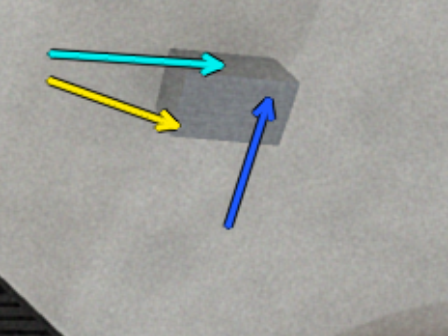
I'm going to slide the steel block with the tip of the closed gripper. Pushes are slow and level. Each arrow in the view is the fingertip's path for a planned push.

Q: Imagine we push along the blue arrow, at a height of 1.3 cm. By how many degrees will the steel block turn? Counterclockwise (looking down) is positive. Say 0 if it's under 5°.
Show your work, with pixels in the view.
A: The push goes from (228, 225) to (268, 100).
In the view, it goes mostly up.
The center of mass is at (223, 96). Projected to the push's height, it's at (226, 100).
The push's line passes right of the center of mass.
Pushing up, right of the center of mass, turns it counterclockwise.
Answer: 36
